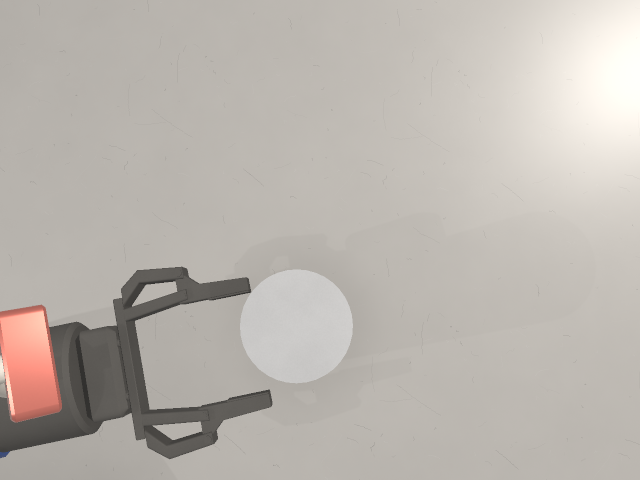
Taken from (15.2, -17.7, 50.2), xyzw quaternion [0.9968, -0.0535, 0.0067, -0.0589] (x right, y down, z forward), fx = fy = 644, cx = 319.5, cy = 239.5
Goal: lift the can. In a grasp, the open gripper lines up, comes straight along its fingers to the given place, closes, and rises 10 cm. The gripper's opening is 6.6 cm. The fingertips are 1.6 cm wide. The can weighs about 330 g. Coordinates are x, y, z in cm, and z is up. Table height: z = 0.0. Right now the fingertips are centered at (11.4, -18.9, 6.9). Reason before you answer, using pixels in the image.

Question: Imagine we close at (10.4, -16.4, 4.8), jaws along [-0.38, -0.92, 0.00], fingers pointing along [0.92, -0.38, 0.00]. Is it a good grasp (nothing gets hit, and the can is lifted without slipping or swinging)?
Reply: Open fingertips: (231, 351) and (259, 260)
Their height above the table: 4.8 cm
Way in: clear.
Between the pads: nothing. They close 0.7 cm short of it.
Answer: No
